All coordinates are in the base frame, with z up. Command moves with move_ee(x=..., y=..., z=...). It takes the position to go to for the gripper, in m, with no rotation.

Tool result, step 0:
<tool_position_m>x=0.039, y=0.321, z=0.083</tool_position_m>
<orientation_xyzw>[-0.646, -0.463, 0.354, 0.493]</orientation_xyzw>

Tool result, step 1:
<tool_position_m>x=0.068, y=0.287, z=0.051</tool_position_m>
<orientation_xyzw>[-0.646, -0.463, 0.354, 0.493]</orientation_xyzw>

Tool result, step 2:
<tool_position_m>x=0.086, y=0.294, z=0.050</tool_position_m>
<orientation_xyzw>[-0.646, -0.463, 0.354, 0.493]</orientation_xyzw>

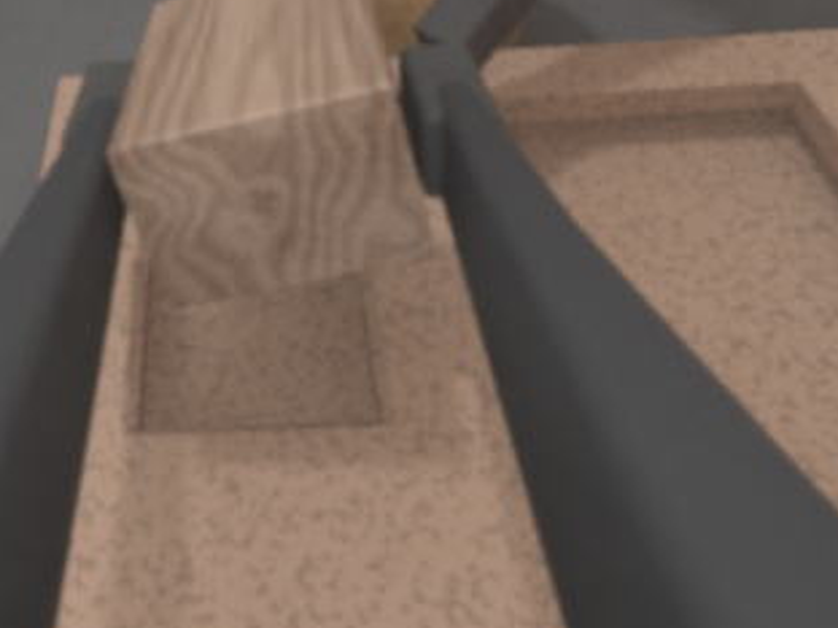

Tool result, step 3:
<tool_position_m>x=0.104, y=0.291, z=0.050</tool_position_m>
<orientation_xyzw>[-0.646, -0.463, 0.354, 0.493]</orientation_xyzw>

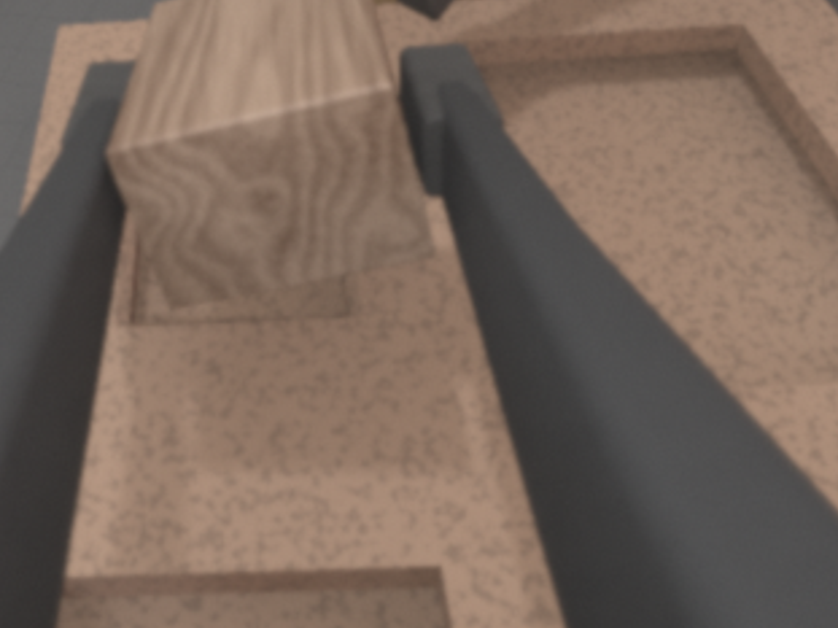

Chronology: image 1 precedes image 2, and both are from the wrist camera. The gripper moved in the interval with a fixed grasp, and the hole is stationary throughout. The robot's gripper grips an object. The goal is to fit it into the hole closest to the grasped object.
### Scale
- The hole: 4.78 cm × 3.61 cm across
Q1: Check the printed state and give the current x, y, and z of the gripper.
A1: x=0.104, y=0.291, z=0.050

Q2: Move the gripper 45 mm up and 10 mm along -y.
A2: move_ee(x=0.104, y=0.281, z=0.095)
